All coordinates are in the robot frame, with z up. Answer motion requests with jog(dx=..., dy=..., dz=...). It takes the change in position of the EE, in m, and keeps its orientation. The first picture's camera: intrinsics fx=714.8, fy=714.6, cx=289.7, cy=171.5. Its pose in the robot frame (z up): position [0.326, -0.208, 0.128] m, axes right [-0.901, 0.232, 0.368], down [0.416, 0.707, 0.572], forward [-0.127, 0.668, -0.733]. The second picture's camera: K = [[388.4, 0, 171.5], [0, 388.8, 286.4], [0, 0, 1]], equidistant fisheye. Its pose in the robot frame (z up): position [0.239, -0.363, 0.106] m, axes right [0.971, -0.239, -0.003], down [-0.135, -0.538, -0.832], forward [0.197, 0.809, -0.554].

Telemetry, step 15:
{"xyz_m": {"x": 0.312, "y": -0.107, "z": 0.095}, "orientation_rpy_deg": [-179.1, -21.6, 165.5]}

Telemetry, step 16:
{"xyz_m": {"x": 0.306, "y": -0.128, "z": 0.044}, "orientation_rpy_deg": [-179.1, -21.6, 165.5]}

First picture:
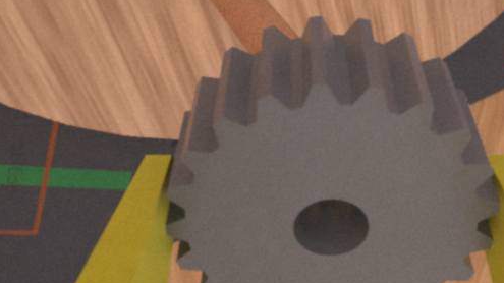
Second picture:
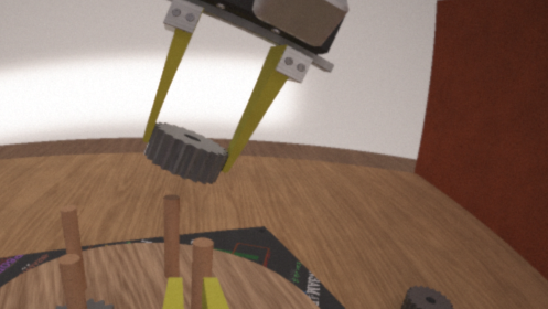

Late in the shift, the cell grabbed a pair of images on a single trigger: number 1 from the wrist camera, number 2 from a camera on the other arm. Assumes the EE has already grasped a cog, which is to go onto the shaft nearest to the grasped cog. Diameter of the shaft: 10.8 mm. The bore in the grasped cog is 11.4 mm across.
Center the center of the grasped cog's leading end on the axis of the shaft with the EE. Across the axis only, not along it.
jog(dx=-0.005, dy=0.003, dz=0.000)
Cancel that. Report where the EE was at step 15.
{"x": 0.312, "y": -0.107, "z": 0.095}
